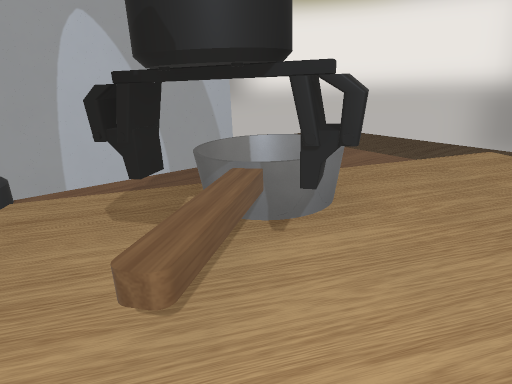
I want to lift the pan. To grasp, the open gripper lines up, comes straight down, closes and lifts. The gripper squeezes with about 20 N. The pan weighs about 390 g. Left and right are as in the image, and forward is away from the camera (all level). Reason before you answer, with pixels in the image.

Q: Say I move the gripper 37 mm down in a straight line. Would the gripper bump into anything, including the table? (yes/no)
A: Path of the gripper's tip: (223, 177) to (228, 242)
Height above the table: 49 mm to 13 mm
Nothing is in the way.
Answer: no
